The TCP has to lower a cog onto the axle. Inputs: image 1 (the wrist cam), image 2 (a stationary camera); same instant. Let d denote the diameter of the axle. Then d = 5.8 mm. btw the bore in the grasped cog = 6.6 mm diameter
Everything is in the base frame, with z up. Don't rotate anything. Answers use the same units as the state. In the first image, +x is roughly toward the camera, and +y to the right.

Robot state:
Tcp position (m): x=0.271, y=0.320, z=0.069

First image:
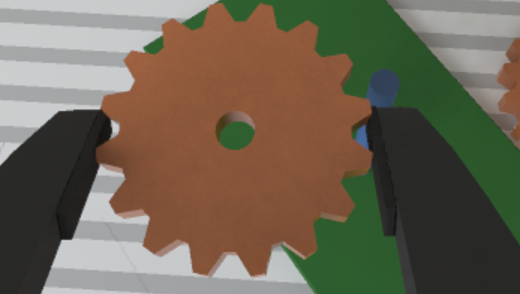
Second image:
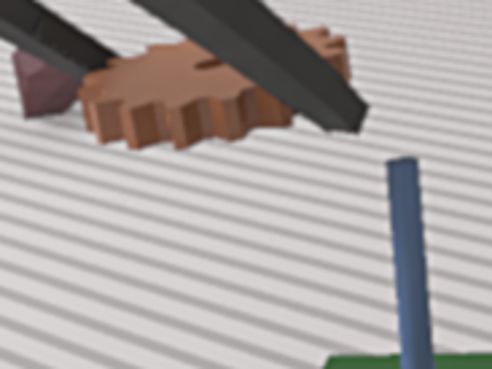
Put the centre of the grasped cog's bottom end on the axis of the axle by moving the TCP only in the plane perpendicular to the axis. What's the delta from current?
x=-0.018, y=0.026, z=0.000
